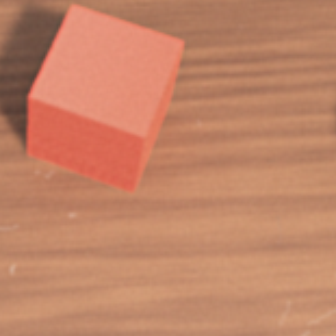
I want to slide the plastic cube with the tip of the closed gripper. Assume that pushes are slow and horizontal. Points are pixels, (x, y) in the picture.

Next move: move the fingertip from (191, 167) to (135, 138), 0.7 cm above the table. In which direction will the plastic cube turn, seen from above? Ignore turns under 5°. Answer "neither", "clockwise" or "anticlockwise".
neither
